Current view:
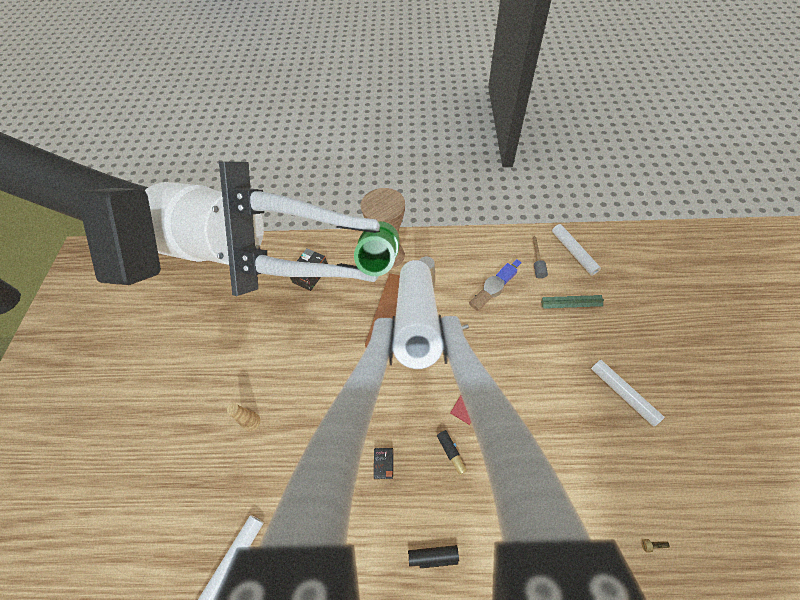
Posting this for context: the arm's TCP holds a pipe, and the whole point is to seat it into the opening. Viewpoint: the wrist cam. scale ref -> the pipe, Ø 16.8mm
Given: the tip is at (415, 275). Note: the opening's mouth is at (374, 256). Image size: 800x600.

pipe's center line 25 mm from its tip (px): (415, 288)
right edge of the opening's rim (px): (390, 256)
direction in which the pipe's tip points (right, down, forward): [0.01, -0.32, 0.95]
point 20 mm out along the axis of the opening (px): (371, 264)

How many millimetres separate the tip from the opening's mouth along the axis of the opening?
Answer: Can't tell exactly from nearly end-on: roughly 8 to 35 mm. A look from the side would help.
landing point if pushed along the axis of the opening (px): (415, 263)
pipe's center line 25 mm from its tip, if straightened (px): (415, 288)

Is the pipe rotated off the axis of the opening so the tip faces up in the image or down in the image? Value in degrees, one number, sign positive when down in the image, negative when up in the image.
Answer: 0

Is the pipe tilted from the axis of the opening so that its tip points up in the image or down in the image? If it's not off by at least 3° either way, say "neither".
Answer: neither

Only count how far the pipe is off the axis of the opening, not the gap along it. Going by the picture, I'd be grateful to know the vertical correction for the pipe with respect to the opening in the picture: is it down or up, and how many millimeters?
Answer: Up, 4.3 mm

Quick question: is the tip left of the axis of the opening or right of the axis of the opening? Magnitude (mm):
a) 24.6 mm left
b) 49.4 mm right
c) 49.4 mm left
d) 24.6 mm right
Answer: d

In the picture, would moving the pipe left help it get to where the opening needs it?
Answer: Yes
